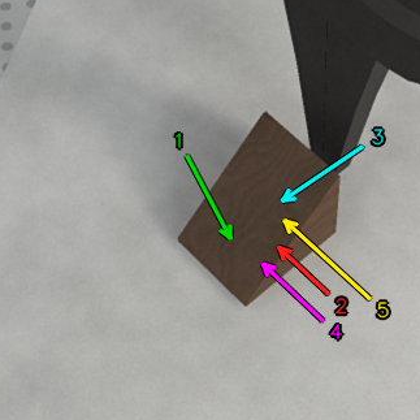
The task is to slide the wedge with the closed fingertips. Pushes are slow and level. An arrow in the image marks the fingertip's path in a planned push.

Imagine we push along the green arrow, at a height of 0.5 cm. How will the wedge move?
It slides, and turns counterclockwise by about 35° (seen from above).
